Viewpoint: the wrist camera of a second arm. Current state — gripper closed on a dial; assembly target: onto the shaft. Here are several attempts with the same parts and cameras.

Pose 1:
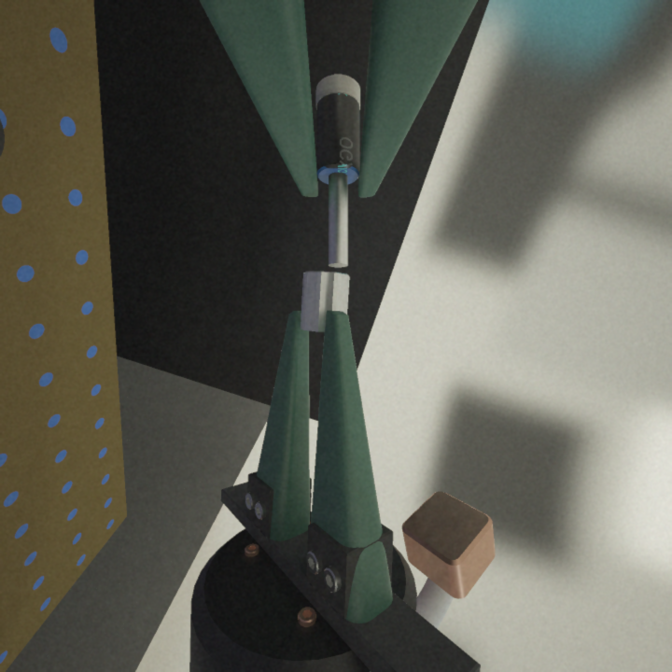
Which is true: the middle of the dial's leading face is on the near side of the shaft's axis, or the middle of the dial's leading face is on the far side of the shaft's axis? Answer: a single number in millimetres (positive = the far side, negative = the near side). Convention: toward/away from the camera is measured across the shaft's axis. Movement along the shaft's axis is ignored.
-2

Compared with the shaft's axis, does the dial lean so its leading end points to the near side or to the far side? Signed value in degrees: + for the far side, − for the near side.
-5

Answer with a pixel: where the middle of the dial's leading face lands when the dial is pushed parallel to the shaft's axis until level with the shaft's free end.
(326, 264)

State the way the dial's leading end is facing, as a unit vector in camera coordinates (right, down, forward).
[0.06, -0.99, -0.08]

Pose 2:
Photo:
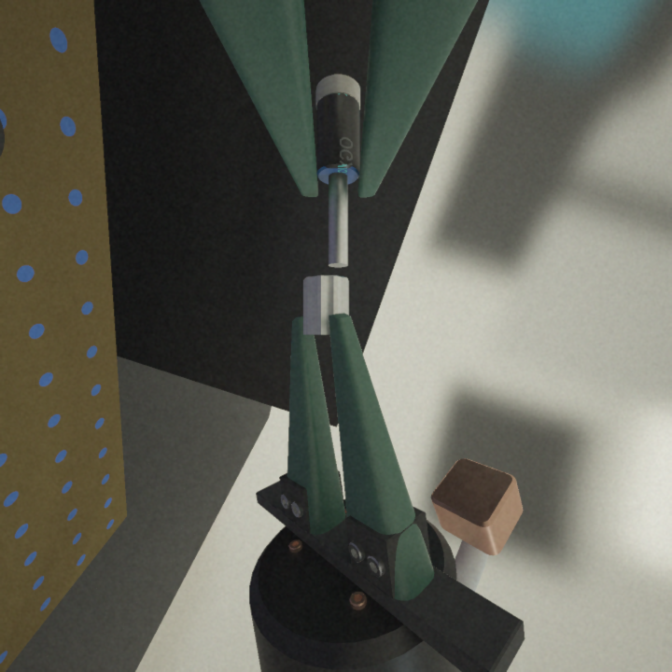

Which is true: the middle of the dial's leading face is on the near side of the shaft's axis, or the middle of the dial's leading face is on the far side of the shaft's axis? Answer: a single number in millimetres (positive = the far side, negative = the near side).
1

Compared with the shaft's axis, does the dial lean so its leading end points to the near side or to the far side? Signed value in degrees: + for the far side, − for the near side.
0

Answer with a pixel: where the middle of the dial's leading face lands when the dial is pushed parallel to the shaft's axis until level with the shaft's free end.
(326, 265)

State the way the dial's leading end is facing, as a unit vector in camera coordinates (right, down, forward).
[0.00, -1.00, 0.00]

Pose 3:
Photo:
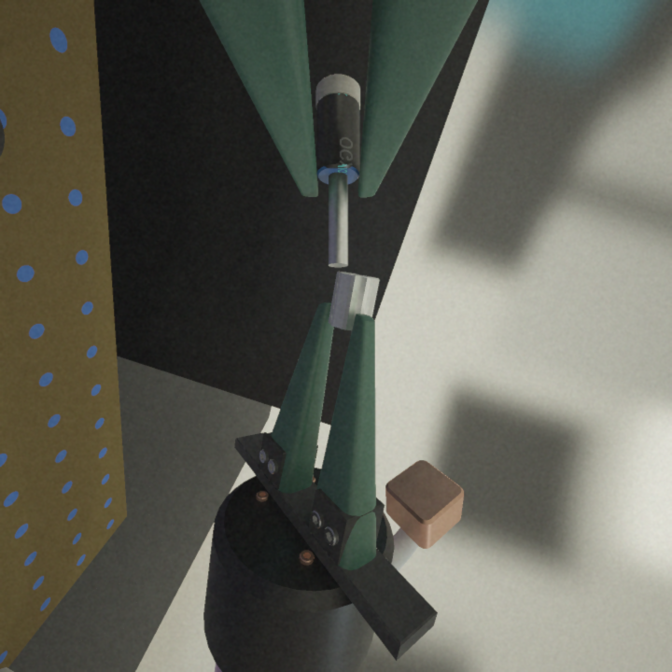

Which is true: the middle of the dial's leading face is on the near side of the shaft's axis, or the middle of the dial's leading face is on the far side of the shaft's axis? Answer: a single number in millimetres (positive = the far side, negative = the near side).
6

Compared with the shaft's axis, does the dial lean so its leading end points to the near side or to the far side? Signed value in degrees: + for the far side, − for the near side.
-12

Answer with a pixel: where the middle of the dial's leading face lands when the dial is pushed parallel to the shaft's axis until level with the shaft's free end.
(358, 268)

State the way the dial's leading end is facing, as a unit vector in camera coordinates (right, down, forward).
[0.18, -0.96, -0.21]

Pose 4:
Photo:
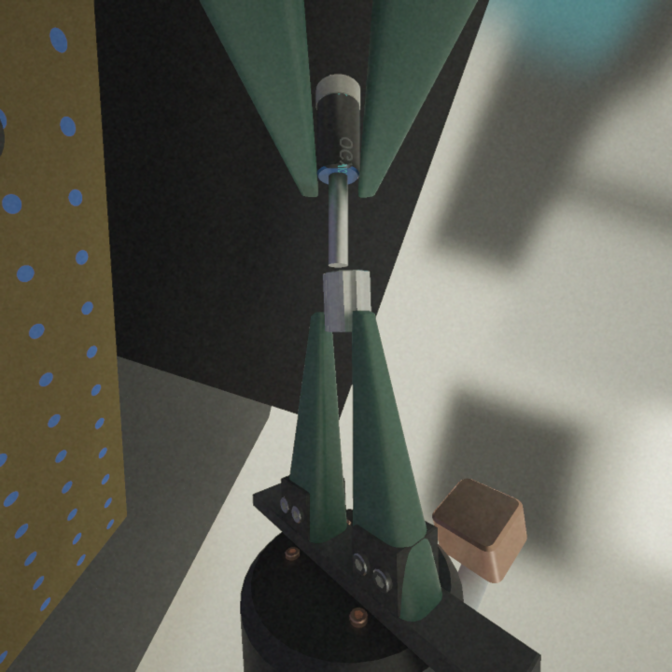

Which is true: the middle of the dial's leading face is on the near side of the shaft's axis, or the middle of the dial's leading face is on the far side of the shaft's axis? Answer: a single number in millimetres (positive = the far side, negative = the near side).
-3

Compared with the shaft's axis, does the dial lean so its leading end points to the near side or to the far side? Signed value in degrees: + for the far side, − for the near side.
-4

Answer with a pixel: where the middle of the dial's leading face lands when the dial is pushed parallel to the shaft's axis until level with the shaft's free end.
(346, 263)

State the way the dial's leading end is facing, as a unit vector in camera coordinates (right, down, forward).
[-0.04, -1.00, -0.07]

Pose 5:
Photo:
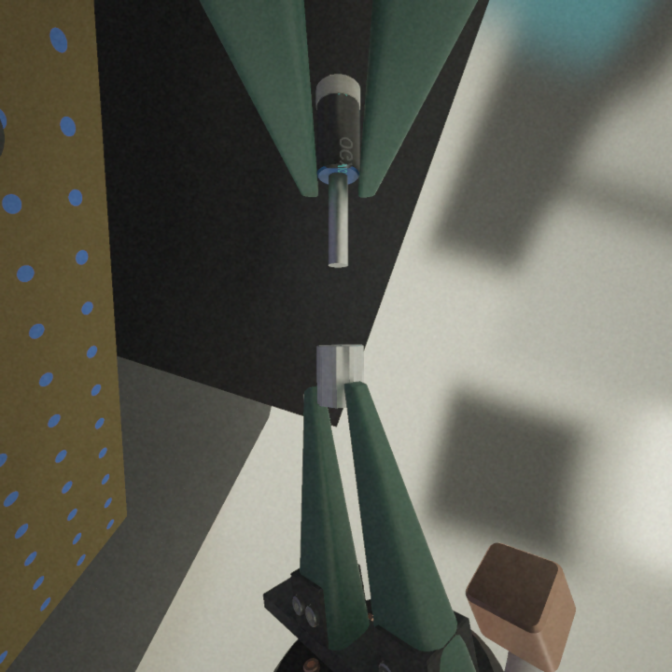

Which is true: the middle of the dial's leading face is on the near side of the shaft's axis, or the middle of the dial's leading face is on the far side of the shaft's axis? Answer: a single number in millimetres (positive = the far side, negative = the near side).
-4

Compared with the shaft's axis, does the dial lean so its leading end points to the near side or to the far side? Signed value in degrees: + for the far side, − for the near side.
0

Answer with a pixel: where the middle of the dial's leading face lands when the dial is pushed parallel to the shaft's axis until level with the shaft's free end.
(340, 262)

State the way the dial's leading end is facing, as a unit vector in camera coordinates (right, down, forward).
[-0.01, -1.00, 0.01]

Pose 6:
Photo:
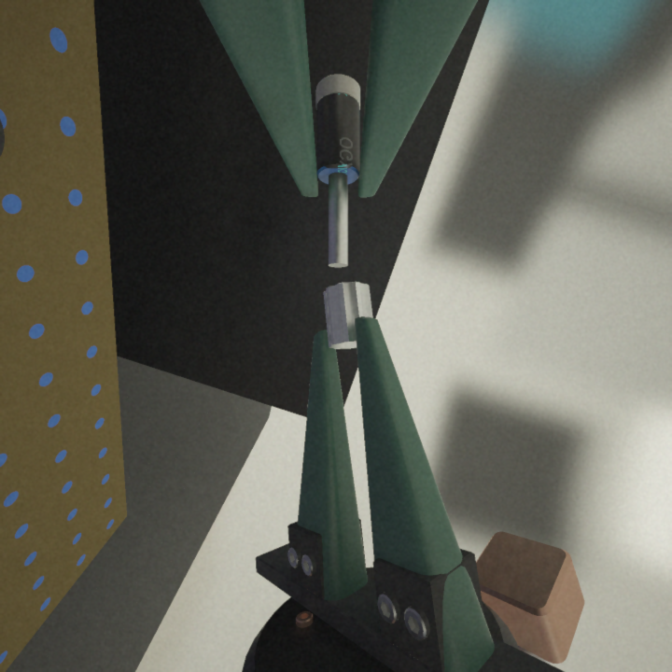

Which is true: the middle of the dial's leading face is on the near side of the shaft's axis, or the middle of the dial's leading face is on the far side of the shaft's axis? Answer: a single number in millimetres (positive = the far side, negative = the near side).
-1

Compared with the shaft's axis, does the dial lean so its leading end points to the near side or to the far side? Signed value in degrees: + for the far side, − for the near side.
10

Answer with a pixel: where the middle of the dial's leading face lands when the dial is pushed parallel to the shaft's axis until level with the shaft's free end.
(346, 264)

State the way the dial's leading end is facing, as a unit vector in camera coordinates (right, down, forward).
[-0.10, -0.98, 0.17]
